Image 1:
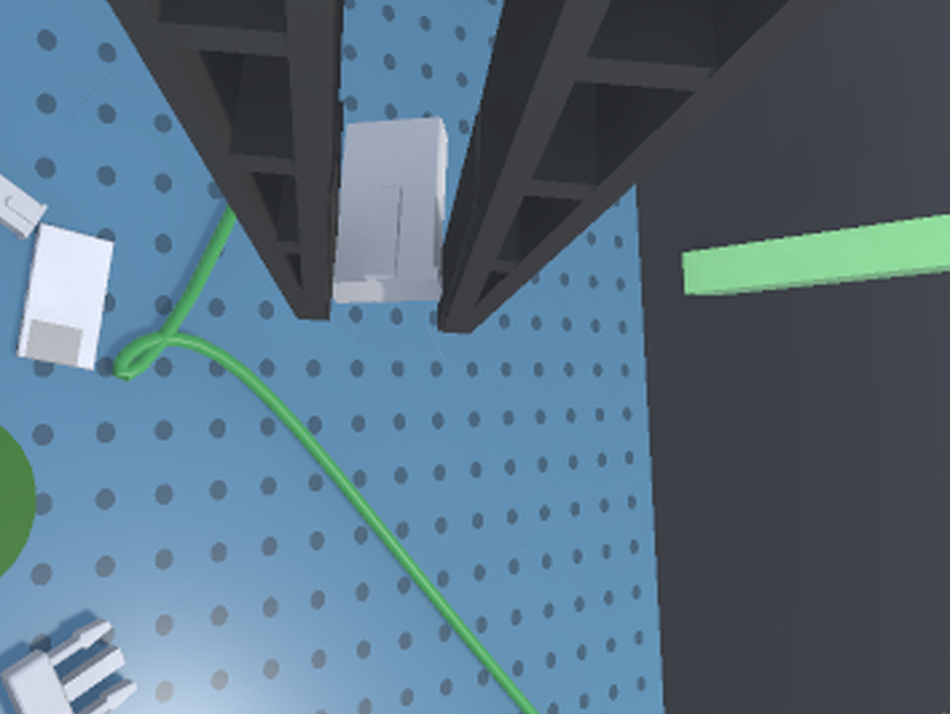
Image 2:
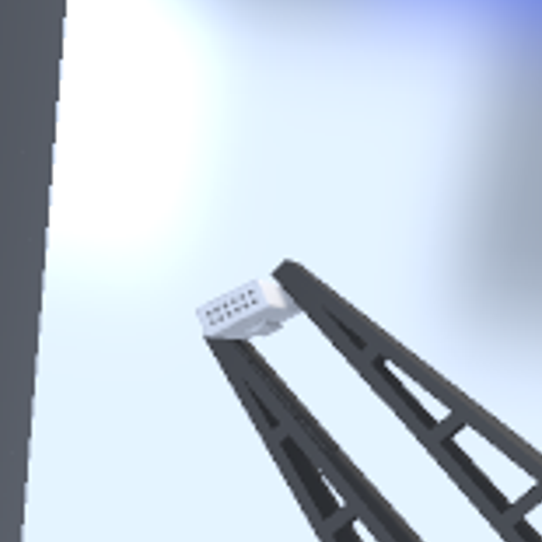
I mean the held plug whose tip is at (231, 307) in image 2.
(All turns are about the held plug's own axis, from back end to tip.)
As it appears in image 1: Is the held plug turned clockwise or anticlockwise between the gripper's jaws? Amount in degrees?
16° anticlockwise
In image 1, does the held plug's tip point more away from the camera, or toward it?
away
